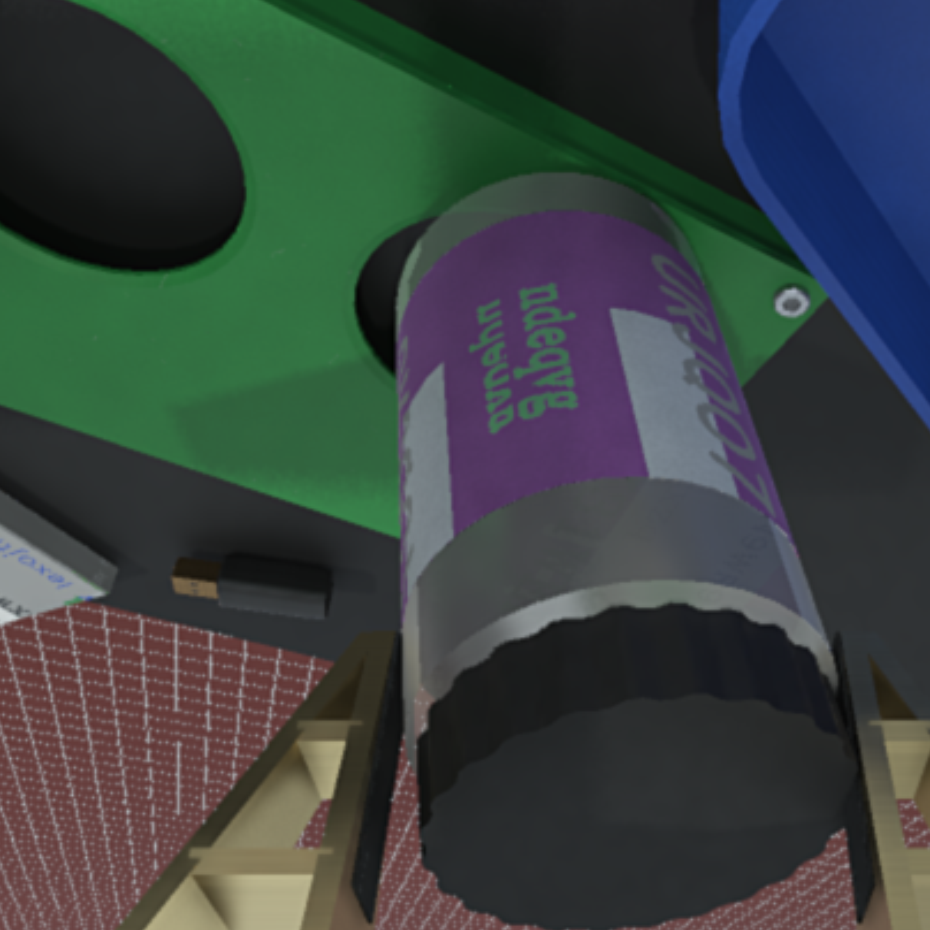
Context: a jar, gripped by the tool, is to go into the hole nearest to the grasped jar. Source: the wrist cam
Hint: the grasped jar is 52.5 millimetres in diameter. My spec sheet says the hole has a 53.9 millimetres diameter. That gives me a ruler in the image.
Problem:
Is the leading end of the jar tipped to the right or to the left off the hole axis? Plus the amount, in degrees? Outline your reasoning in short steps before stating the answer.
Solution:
Leading end at (551,308)
50 mm back along its center line: (586,507)
If it were straight, that would be at (521,545)
The difference has a component of 57.0 px to the right
At about 6.85 px/mm, that's 57.0 / 6.85 = 8.3 mm
Its rear end leans asin(8.3 / 50) = 10° that way, so its leading end points to the left
Answer: 10° left

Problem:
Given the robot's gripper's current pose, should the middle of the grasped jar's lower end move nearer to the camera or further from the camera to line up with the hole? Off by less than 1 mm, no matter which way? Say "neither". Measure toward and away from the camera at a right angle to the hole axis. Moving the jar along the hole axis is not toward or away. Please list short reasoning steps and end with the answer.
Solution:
Leading end at (551,308), hole at (497,332)
Gap along the axis ≈ 8.2 mm
Pushed straight in, it lands at (555,276)
Its miss has a component of 65.5 px nearer to the camera
Scale that way ≈ 4.03 px/mm
Offset = 65.5 / 4.03 = 16.3 mm
Answer: Further

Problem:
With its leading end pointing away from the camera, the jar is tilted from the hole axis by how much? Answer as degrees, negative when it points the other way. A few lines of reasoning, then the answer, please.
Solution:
Leading end at (551,308)
50 mm back along its center line: (586,507)
If it were straight, that would be at (521,545)
The difference has a component of 38.3 px nearer to the camera
At about 3.96 px/mm, that's 38.3 / 3.96 = 9.7 mm
Its rear end leans asin(9.7 / 50) = 11° that way, so its leading end points further from the camera
Answer: 11

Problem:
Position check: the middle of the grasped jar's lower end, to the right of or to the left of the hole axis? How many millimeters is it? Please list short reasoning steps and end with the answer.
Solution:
Leading end at (551,308), hole at (497,332)
Gap along the axis ≈ 8.2 mm
Pushed straight in, it lands at (555,276)
Its miss has a component of 49.0 px to the right
Scale that way ≈ 5.53 px/mm
Offset = 49.0 / 5.53 = 8.9 mm
Answer: 8.9 mm right

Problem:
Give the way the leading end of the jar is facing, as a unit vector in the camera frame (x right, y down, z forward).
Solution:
[-0.16, -0.73, 0.67]

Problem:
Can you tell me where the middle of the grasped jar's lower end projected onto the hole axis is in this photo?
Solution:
(492,364)
